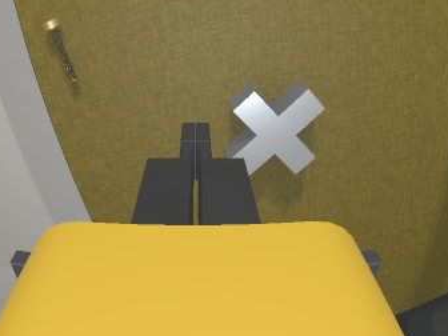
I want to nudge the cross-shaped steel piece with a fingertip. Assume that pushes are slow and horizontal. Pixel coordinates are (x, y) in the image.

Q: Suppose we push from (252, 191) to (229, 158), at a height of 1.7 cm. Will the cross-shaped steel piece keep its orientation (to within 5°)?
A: No.
